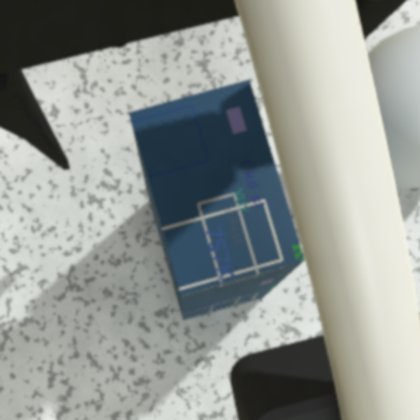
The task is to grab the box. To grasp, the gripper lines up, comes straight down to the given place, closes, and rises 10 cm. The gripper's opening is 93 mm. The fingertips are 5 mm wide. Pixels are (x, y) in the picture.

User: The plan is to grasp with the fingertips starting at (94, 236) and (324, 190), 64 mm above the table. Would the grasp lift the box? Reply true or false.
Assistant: true
